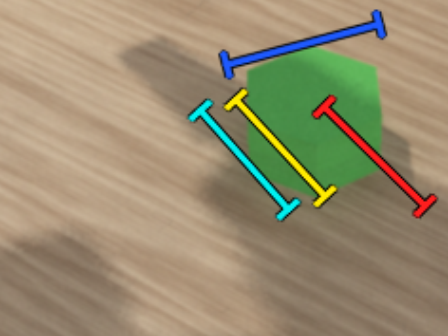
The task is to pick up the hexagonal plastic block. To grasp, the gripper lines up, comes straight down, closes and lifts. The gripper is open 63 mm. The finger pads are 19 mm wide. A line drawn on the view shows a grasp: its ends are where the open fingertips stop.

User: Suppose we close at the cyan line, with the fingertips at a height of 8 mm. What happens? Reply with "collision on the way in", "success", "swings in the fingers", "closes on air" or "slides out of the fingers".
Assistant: slides out of the fingers
